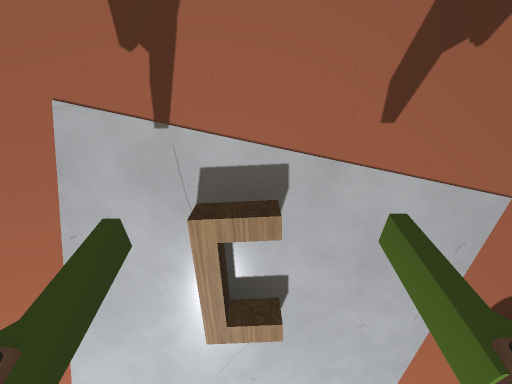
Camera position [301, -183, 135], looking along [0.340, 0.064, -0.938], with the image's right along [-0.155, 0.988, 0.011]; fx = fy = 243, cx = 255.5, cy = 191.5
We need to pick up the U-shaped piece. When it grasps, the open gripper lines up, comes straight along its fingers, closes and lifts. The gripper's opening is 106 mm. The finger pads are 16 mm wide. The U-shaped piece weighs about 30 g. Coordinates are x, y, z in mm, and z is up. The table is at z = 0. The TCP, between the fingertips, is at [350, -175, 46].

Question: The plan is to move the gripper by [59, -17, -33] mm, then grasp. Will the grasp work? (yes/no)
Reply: yes

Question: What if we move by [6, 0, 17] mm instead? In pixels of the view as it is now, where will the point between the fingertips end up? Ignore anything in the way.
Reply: [253, 269]
